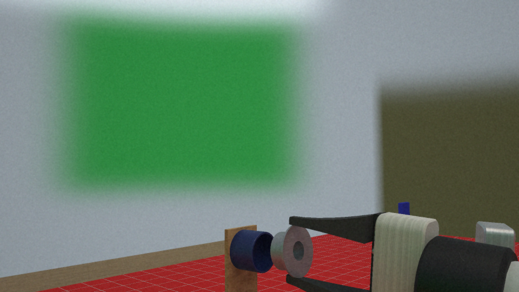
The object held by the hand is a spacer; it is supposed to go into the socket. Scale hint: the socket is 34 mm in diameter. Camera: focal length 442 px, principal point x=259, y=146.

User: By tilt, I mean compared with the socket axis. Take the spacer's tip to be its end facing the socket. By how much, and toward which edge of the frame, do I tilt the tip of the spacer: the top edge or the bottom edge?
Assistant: 6° toward the top edge

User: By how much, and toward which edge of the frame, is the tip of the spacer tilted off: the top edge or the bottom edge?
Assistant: 6° toward the bottom edge
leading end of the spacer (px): x=282, y=250
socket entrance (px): x=264, y=252
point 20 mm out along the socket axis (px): x=281, y=254
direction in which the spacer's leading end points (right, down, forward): [-0.76, 0.15, 0.63]
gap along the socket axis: 20 mm
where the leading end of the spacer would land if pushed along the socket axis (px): x=264, y=248
